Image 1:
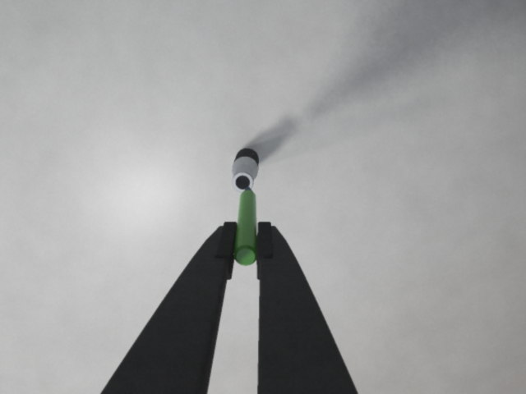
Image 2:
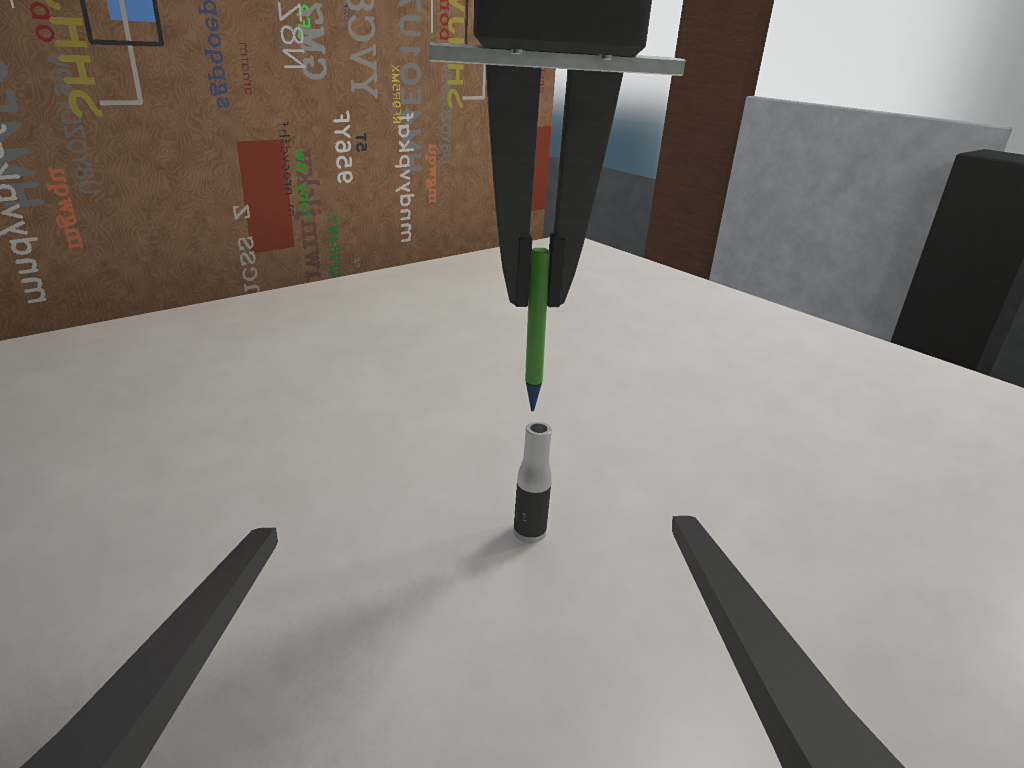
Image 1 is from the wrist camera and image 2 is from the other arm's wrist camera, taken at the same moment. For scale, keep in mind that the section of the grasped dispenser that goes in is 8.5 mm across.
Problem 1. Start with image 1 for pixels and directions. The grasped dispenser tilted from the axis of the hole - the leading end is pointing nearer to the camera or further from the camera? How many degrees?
nearer, 1°
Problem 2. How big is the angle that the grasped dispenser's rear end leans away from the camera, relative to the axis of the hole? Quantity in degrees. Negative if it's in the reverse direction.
+1
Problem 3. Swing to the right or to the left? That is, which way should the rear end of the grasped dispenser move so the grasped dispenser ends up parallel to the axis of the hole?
left
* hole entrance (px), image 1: (242, 182)
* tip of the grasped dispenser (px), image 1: (248, 187)
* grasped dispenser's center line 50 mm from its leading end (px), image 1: (247, 221)
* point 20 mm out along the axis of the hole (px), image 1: (240, 192)
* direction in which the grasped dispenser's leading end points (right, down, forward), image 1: [-0.03, -0.34, 0.94]
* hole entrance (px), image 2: (538, 428)
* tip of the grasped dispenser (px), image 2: (532, 410)
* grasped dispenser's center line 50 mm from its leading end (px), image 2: (536, 319)
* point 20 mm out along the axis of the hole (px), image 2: (541, 394)
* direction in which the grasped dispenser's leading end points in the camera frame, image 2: [-0.03, 0.89, 0.45]
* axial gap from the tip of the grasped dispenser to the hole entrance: 10 mm
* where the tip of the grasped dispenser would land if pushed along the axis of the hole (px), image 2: (531, 427)
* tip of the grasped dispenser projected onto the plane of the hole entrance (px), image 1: (249, 183)
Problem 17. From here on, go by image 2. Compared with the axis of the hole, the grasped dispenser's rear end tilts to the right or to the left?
left
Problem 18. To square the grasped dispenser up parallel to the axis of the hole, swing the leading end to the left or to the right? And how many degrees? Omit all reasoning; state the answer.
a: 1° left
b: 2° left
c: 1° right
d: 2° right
b
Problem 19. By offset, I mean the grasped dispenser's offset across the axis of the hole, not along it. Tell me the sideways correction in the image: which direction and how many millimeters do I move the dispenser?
Right, 4 mm
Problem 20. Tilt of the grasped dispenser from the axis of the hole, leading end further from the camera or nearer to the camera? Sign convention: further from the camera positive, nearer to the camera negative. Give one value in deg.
-1
